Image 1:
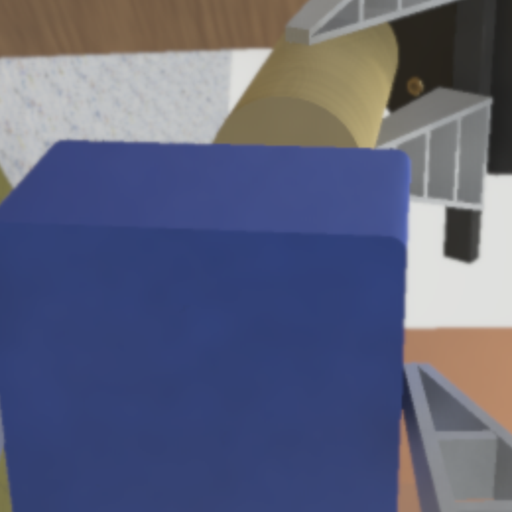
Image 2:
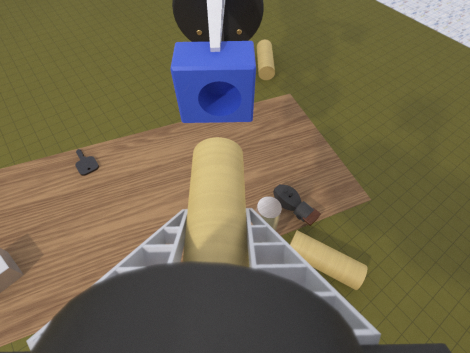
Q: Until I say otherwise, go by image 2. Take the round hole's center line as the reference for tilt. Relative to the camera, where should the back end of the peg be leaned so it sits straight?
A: Away from the camera

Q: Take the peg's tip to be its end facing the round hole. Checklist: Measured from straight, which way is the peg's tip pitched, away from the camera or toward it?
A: The tip is pitched 3.0° away from the camera.

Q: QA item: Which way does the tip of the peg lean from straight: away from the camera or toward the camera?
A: The tip leans 3.0° away from the camera.

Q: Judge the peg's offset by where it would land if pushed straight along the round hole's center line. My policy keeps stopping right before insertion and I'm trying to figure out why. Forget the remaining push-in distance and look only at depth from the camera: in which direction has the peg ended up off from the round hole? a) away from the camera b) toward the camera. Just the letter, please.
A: b

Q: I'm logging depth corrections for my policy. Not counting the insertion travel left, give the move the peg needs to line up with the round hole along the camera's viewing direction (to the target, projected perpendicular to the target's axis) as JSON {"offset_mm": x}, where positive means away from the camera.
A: {"offset_mm": 2.6}
